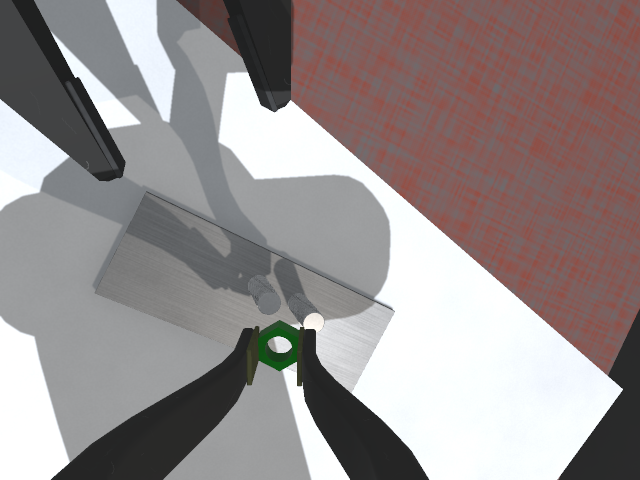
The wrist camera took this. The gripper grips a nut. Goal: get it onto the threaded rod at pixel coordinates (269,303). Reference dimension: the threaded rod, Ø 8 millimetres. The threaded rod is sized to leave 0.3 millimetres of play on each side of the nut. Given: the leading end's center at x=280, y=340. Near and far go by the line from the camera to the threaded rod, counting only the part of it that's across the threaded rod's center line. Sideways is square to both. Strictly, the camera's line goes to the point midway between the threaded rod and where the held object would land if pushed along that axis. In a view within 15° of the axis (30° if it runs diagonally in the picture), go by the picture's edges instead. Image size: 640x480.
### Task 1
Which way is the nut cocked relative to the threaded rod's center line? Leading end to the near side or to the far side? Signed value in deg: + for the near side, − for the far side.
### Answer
-9
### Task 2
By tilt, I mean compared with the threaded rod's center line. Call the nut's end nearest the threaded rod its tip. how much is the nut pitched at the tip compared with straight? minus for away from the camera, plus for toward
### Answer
-9°
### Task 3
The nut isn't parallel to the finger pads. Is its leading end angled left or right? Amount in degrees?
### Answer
0 degrees
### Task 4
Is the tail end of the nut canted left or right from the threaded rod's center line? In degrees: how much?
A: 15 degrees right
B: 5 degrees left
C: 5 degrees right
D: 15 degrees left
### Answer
D
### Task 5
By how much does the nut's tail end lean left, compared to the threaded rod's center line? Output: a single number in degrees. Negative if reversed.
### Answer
15
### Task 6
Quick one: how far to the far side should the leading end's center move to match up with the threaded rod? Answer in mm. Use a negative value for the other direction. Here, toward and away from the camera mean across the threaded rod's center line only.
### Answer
-12
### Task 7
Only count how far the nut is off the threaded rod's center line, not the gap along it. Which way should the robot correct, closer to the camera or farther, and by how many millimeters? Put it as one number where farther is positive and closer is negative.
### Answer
-12 mm
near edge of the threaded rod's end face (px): x=264, y=294
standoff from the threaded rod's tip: 2 mm
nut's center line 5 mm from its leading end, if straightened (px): x=283, y=347
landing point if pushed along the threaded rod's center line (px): x=278, y=338
